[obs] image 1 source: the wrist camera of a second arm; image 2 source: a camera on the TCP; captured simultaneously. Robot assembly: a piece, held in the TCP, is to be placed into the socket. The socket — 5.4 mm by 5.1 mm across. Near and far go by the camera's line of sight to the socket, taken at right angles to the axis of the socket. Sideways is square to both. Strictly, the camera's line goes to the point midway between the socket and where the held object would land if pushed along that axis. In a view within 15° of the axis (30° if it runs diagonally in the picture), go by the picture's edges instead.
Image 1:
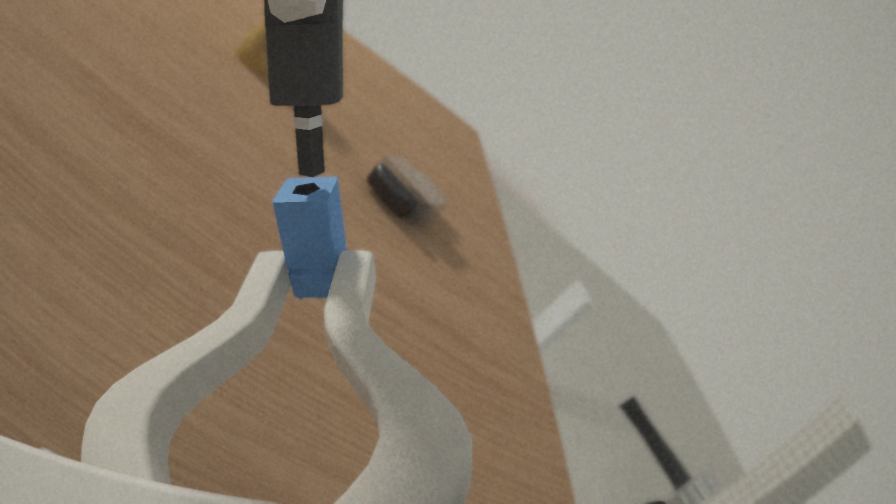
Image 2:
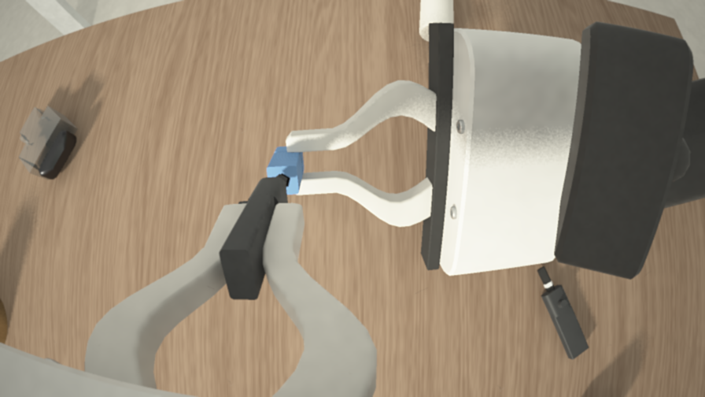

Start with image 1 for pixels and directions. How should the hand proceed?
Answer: Tilt the piece's tail end 4° left, pivoting on its tip. Shift the piece 1.6 mm left. Then push it straight in.
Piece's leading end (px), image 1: (311, 172)
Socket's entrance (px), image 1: (305, 189)
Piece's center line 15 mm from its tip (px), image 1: (306, 95)
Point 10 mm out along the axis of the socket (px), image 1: (298, 140)
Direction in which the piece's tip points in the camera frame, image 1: [-0.05, 0.84, 0.54]
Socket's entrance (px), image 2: (282, 180)
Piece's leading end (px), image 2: (280, 180)
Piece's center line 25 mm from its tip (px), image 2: (266, 211)
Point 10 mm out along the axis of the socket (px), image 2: (278, 193)
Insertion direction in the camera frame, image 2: [-0.02, -0.44, 0.90]
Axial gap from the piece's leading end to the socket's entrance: 3.4 mm
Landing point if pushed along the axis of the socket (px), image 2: (281, 176)
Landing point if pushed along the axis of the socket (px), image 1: (314, 188)
